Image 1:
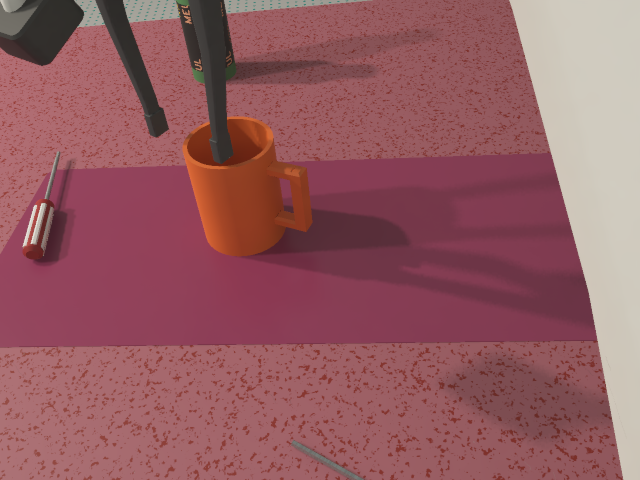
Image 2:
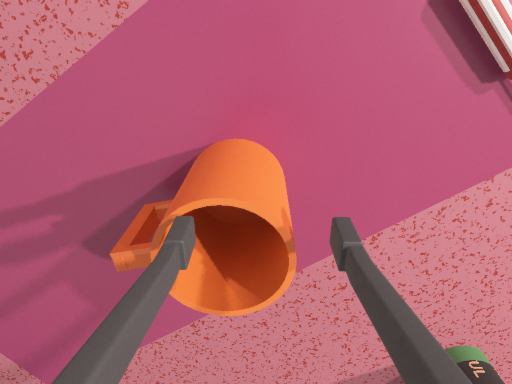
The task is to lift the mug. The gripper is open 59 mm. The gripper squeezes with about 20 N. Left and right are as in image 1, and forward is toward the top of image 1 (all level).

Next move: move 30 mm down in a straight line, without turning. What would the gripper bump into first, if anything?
The mug
